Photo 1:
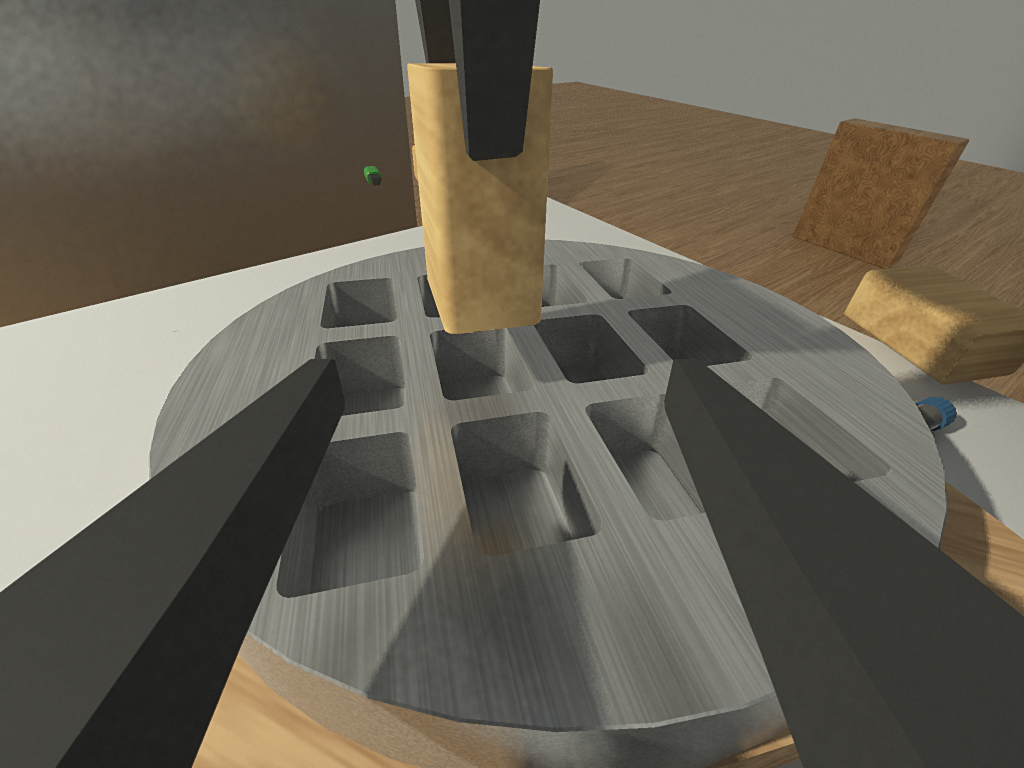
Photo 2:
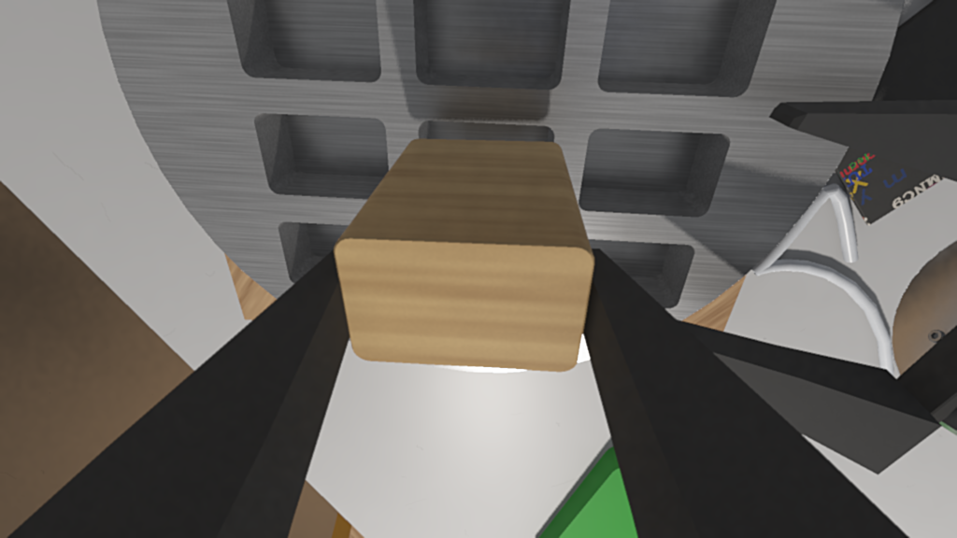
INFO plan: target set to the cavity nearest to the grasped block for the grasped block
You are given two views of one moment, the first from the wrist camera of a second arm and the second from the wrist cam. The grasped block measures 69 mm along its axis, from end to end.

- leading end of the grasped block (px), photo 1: [479, 297]
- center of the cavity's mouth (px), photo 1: [477, 357]
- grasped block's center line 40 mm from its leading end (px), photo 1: [475, 177]
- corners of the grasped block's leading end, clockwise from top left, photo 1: [426, 276], [505, 268], [544, 324], [446, 336]
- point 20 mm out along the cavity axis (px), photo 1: [476, 310]
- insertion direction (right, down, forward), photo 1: [-0.01, 0.82, 0.57]
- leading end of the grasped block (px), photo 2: [483, 187]
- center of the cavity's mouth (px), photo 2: [484, 166]
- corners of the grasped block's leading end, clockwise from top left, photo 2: [406, 138], [563, 141], [554, 232], [413, 227]
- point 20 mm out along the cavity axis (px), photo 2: [481, 185]
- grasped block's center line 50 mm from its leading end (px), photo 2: [470, 263]
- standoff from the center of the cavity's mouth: 25.3 mm
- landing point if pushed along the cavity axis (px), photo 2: [487, 163]
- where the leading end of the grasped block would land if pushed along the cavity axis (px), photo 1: [481, 358]
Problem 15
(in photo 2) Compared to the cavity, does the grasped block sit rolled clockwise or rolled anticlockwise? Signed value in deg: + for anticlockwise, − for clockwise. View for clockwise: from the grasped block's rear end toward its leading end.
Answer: 1
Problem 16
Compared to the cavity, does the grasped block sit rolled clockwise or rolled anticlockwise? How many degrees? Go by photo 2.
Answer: anticlockwise, 1°
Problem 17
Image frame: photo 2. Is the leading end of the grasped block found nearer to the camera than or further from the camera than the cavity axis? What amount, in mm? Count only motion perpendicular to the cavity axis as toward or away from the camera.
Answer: nearer, 1.4 mm
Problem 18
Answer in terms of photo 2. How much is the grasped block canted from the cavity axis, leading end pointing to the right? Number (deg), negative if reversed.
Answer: 0
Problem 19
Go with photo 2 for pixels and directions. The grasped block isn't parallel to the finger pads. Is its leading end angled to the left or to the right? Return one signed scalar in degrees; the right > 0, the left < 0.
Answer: 5
